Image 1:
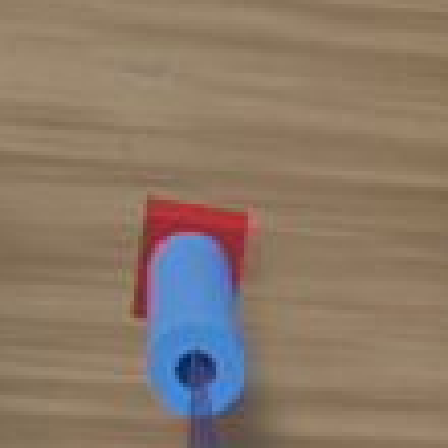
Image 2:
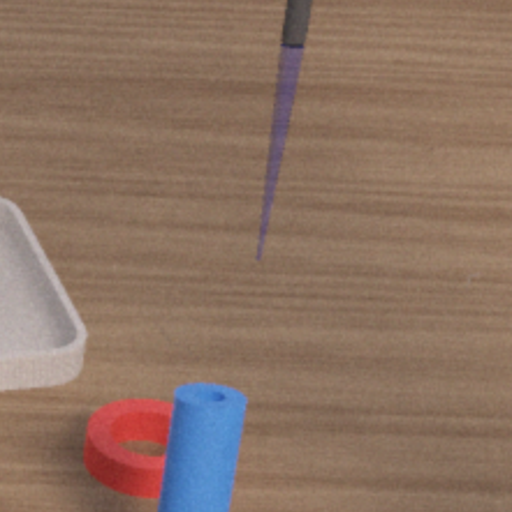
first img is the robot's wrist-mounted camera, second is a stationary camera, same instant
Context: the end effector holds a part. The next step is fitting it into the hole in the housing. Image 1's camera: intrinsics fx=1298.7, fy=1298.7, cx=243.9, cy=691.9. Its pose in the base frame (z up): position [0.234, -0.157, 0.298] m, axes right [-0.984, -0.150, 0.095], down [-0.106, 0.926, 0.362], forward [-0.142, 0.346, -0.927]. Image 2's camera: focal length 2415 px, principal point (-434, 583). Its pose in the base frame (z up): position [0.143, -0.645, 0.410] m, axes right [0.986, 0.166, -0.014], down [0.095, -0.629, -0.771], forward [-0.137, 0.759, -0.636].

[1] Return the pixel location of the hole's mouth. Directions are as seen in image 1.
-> (195, 370)

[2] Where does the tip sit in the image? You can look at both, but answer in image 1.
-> (196, 352)

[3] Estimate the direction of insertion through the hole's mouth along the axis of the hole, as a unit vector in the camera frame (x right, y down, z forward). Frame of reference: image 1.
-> [-0.06, -0.57, 0.82]

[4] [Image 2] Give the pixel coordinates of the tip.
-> (258, 259)

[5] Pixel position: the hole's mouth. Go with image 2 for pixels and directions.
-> (210, 396)

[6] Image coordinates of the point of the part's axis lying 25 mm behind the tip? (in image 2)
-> (274, 157)

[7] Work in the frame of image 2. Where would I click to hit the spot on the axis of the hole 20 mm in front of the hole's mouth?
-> (222, 321)

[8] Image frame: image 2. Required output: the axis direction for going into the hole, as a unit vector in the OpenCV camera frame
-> [-0.03, 0.90, 0.44]

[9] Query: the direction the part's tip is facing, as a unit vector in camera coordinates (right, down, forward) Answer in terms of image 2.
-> [-0.03, 0.90, 0.44]

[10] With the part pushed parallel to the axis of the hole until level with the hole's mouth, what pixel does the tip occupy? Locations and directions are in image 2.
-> (232, 424)

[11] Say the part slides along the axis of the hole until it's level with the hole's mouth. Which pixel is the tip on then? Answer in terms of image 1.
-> (189, 266)

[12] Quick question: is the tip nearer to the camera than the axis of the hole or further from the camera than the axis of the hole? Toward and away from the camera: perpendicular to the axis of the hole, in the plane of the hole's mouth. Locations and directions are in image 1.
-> Nearer

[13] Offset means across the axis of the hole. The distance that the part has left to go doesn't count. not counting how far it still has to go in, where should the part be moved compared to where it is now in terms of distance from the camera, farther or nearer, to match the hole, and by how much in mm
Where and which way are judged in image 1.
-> farther, 18.7 mm
